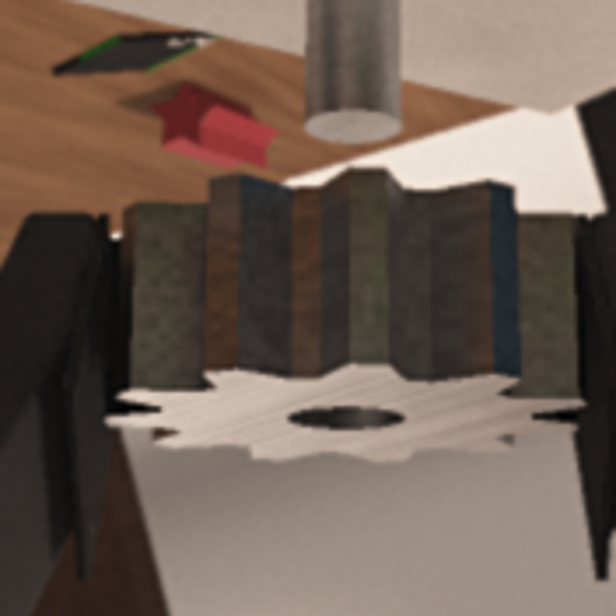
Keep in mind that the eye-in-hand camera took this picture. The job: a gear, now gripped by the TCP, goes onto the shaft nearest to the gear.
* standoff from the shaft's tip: 10.7 mm
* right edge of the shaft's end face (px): [401, 127]
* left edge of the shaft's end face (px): [304, 127]
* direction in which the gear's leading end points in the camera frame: [0.00, -0.94, 0.33]
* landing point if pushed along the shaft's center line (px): [346, 125]
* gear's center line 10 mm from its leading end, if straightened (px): [346, 349]
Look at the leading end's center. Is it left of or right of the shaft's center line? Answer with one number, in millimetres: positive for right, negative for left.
-0.7
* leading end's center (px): [346, 239]
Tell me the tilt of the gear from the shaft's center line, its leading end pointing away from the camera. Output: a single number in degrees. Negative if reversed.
0
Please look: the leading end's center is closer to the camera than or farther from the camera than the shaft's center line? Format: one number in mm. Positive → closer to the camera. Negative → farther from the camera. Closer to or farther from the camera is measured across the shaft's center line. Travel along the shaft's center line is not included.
0.4
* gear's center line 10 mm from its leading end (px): [346, 349]
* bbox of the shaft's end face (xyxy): [305, 110, 401, 142]
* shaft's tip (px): [353, 127]
